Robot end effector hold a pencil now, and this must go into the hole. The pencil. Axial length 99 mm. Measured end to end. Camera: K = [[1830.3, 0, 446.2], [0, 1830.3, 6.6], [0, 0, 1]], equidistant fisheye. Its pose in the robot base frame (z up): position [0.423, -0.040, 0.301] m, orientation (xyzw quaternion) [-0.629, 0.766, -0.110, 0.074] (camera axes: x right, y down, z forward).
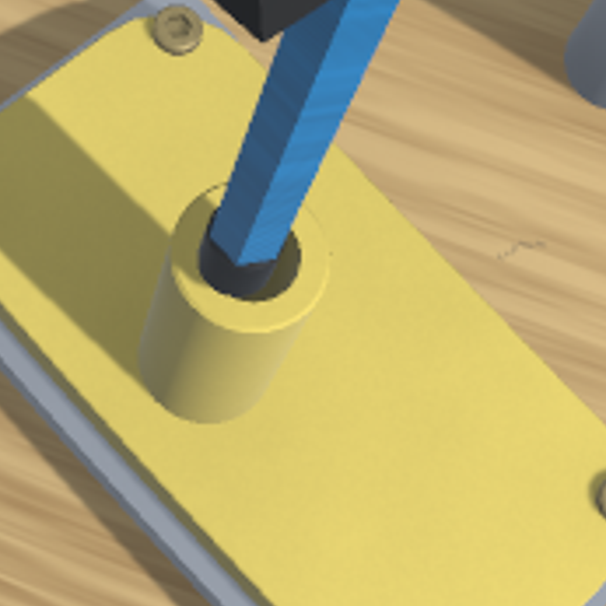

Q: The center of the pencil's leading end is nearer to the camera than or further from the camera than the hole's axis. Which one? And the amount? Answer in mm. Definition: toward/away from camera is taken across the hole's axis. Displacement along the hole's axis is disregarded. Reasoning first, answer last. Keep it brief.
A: Leading end at x=233, y=264, hole at x=251, y=254
Gap along the axis ≈ 1.7 mm
Pushed straight in, it lands at x=231, y=269
Its miss has a component of 22.1 px nearer to the camera
Scale that way ≈ 9.68 px/mm
Offset = 22.1 / 9.68 = 2.3 mm
=> 2.3 mm nearer

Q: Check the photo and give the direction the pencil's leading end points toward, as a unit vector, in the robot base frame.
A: [-0.16, 0.25, -0.96]

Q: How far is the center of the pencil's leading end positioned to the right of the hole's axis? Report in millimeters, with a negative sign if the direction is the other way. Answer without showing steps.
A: -1.1

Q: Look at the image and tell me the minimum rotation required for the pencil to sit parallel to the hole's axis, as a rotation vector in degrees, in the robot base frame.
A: [0, 0, 0]

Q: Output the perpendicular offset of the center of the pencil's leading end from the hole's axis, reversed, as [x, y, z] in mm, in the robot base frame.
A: [1.2, -2.1, -0.8]

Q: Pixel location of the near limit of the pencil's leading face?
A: x=223, y=288

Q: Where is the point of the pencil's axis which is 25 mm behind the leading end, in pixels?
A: x=273, y=168

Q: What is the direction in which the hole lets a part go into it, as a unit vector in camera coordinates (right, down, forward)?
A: [-0.24, 0.44, 0.86]

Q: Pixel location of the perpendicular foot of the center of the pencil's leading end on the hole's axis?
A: x=253, y=248
